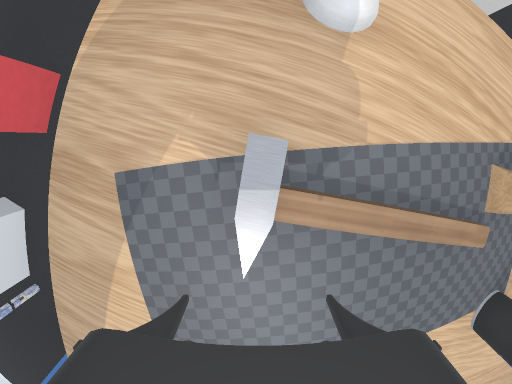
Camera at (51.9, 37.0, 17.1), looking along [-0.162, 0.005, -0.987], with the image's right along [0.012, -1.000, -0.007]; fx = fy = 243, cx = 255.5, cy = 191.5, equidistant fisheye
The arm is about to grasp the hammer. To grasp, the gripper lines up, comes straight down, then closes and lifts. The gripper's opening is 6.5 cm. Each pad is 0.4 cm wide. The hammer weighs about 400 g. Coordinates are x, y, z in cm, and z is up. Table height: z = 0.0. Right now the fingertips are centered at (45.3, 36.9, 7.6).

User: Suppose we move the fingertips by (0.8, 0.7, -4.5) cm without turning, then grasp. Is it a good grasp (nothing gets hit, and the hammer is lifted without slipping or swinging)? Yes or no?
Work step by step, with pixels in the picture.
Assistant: Open fingertips: (195, 247) and (299, 248)
Their height above the table: 3.2 cm
Way in: clear.
Between the pads: nothing. They close 0.7 cm short of it.
Answer: No
